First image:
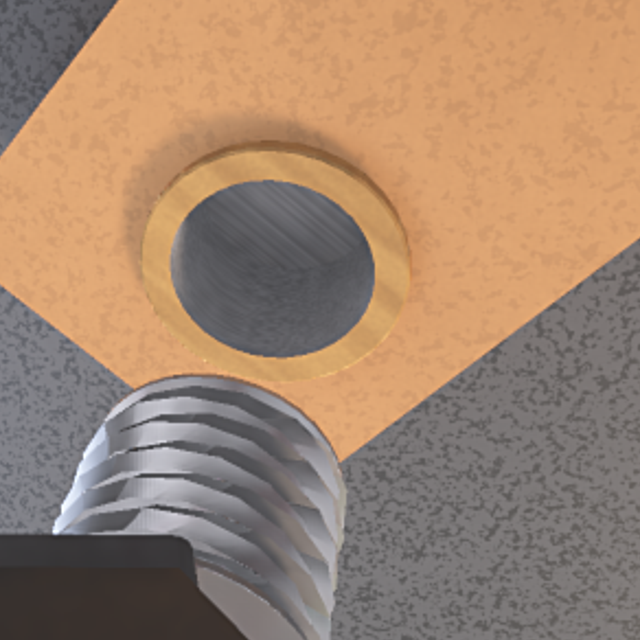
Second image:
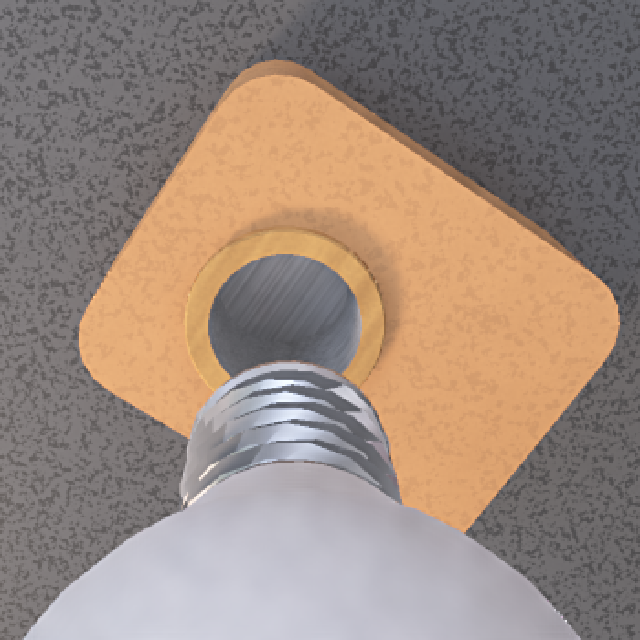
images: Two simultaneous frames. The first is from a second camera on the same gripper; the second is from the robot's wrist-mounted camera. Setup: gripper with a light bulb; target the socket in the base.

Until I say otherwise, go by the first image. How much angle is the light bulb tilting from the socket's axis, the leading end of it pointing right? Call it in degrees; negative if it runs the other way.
0
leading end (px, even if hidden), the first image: x=216, y=472
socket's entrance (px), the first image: x=269, y=272
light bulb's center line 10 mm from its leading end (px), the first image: x=198, y=540
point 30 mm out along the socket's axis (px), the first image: x=235, y=403
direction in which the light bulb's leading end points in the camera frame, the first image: [0.30, -0.49, 0.82]
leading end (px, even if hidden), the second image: x=288, y=447
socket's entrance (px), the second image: x=285, y=327
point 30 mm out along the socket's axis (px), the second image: x=287, y=406
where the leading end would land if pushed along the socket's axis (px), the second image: x=284, y=327
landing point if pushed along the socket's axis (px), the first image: x=268, y=273
